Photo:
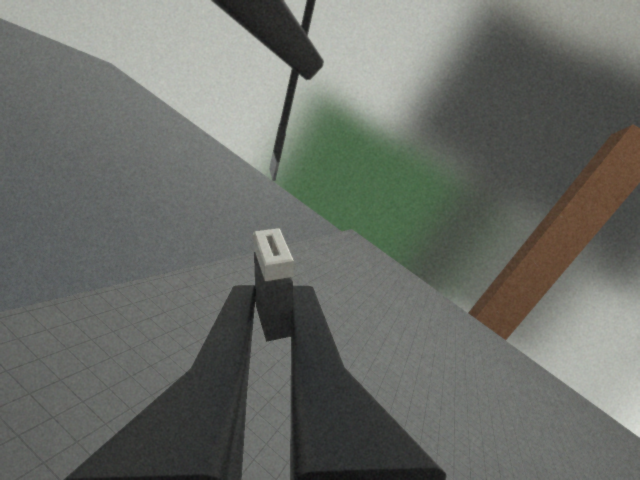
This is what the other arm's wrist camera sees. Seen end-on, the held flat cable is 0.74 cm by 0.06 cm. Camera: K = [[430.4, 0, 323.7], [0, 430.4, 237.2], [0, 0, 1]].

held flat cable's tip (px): (272, 174)
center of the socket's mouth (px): (272, 244)
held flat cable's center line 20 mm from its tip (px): (293, 76)
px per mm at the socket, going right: 4.3
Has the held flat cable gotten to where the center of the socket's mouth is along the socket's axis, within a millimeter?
no
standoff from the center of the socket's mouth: 18 mm
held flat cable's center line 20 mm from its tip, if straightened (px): (271, 76)
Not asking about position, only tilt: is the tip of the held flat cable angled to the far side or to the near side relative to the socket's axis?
near side
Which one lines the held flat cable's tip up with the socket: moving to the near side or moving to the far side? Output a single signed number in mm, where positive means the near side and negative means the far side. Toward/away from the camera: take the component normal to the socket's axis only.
0
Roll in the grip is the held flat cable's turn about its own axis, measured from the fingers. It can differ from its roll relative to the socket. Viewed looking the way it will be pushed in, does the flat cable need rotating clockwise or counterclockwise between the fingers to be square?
counterclockwise
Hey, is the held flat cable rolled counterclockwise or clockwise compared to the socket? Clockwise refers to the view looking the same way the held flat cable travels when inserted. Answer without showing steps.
clockwise
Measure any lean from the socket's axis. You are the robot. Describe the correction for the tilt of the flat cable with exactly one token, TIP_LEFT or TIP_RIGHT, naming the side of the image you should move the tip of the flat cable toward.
TIP_RIGHT
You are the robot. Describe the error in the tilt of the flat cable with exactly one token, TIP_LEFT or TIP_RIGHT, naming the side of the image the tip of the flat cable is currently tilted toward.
TIP_LEFT
